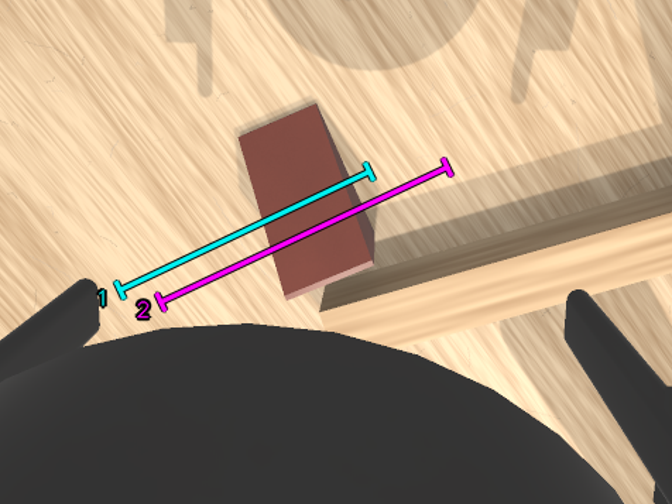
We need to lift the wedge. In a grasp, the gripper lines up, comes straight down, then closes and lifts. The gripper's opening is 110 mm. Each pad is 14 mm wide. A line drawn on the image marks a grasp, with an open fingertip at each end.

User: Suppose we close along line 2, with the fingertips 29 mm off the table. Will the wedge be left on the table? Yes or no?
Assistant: Yes
